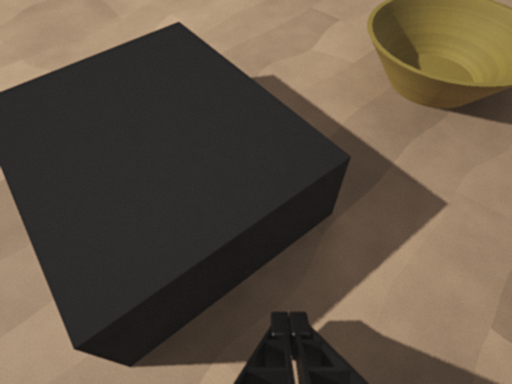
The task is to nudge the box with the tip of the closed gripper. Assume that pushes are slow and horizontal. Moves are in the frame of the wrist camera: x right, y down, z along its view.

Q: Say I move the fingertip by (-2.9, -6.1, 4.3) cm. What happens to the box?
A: It slides, and turns counterclockwise by about 15° (seen from above).

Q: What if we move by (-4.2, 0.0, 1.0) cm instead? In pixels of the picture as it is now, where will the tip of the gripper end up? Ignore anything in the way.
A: (196, 314)
